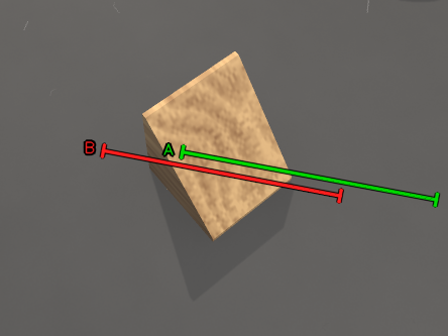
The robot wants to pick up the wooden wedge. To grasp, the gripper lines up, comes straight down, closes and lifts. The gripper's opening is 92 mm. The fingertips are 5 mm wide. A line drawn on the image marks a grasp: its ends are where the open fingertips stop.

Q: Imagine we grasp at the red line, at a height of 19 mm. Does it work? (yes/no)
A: no
